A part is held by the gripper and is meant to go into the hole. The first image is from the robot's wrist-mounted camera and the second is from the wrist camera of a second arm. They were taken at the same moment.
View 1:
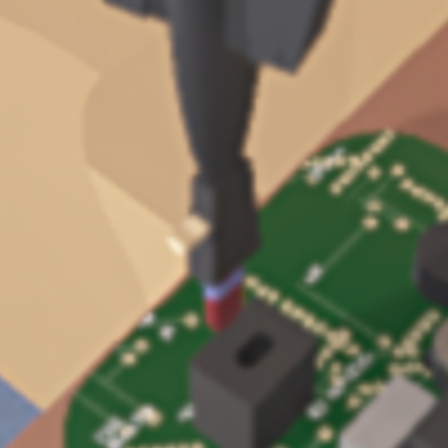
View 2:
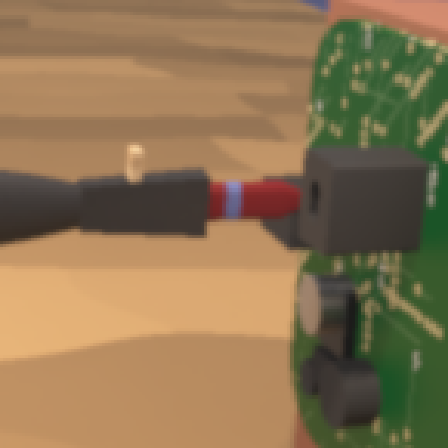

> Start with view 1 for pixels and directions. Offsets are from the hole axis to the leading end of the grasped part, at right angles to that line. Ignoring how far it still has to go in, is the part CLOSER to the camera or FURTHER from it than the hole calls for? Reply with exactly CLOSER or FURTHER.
FURTHER
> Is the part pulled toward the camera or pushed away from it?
pushed
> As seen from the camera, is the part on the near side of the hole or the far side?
far
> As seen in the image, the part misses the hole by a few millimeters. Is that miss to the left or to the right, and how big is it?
To the left, 2.7 mm
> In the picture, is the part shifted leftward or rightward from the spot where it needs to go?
It's shifted leftward.
